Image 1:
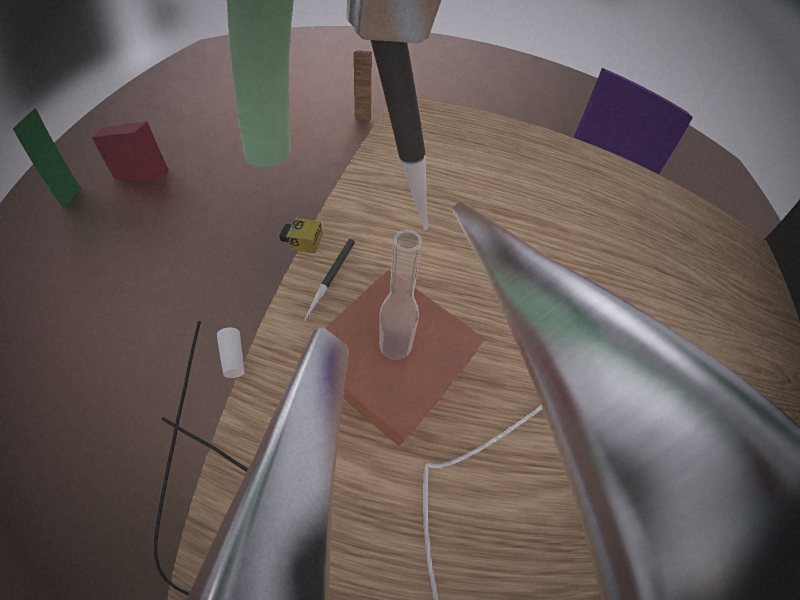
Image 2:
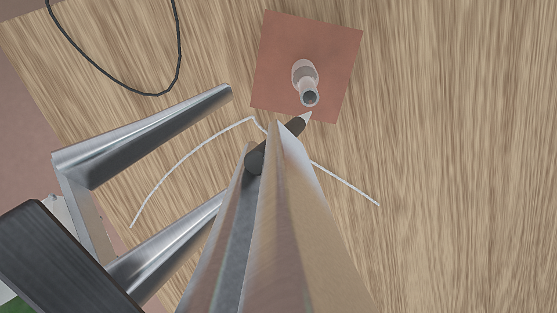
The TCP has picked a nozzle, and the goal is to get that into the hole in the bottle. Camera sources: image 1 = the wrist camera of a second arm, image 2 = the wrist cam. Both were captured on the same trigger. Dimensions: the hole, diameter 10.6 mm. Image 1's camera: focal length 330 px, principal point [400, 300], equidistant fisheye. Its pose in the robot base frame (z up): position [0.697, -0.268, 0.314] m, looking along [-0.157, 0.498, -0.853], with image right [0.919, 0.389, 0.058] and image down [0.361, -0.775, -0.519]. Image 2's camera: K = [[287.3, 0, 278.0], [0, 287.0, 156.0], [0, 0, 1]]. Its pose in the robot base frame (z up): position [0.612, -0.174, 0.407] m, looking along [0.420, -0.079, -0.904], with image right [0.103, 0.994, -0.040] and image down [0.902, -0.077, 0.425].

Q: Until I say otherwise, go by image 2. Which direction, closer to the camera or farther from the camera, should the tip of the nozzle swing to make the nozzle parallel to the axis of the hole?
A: closer
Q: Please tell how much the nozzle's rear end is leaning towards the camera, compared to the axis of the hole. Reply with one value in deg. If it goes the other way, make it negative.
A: 11
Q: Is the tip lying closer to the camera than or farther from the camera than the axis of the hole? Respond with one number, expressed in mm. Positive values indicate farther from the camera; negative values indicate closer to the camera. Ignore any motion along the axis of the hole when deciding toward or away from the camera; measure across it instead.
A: 7.6
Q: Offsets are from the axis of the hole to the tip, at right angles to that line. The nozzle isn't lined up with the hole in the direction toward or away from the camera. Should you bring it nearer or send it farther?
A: Nearer
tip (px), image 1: [425, 228]
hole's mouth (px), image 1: [407, 240]
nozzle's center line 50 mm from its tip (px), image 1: [410, 145]
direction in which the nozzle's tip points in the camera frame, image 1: [0.16, 0.39, 0.91]
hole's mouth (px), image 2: [309, 97]
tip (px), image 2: [310, 112]
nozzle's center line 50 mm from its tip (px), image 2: [296, 125]
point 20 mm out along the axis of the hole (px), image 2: [311, 104]
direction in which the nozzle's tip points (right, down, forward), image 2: [0.27, -0.29, 0.92]
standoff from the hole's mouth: 12.3 mm
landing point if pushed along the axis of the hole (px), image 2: [309, 107]
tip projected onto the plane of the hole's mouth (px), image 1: [422, 246]
